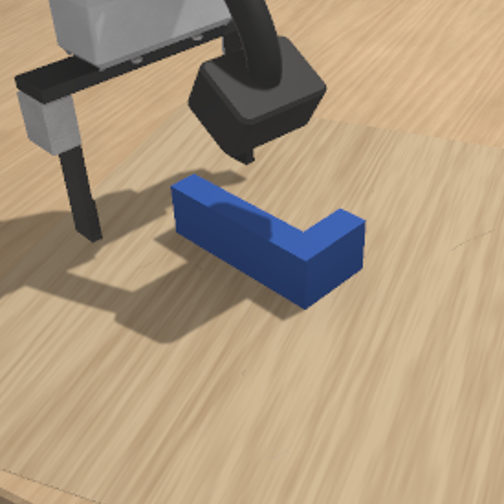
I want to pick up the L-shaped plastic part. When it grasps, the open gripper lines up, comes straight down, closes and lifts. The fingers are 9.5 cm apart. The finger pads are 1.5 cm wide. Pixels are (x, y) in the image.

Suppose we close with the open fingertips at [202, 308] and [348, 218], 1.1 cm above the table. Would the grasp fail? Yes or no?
No
